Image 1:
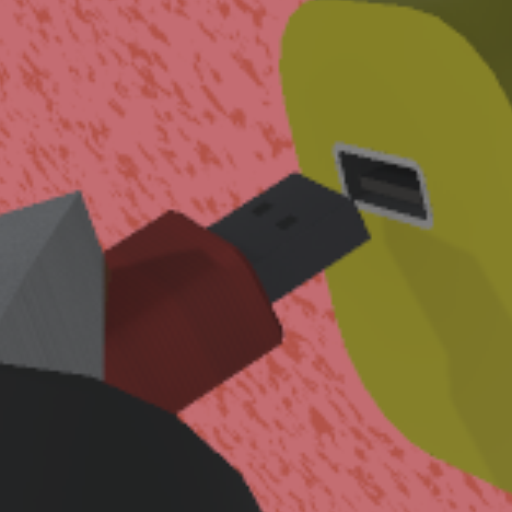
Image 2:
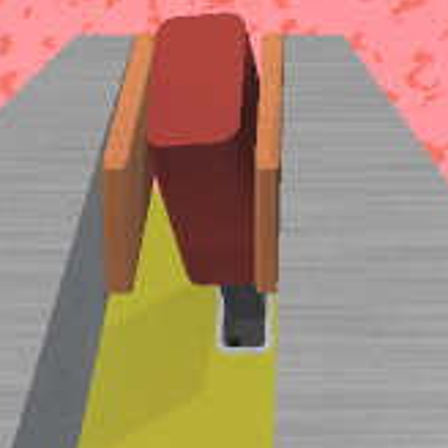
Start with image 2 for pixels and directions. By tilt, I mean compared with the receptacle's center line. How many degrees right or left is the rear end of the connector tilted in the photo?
13° left.
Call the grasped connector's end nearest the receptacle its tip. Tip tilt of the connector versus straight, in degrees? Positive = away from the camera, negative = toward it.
-7°
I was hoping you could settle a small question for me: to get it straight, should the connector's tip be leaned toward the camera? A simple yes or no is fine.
No
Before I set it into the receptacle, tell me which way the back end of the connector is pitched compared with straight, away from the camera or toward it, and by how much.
Away from the camera by 7°
